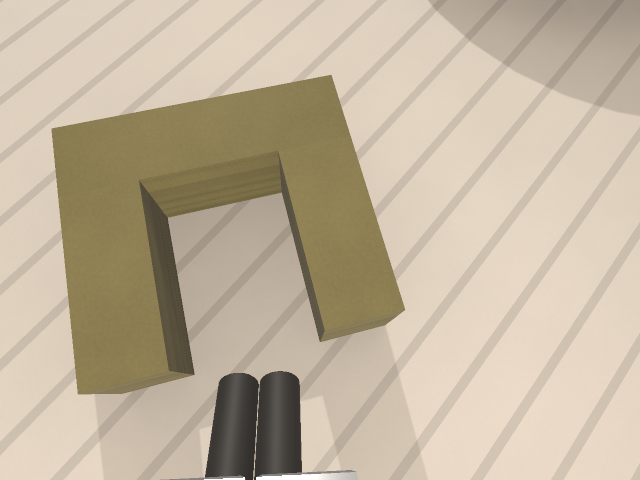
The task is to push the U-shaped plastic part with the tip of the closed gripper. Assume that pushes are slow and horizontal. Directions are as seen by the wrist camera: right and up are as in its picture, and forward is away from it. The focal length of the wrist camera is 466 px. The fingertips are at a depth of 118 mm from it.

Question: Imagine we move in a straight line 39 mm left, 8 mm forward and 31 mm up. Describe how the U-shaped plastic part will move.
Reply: It slides, and turns clockwise by about 30° (seen from above).

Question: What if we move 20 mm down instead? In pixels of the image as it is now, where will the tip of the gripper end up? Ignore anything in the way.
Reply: [259, 461]

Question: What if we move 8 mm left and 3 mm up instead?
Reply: [229, 371]
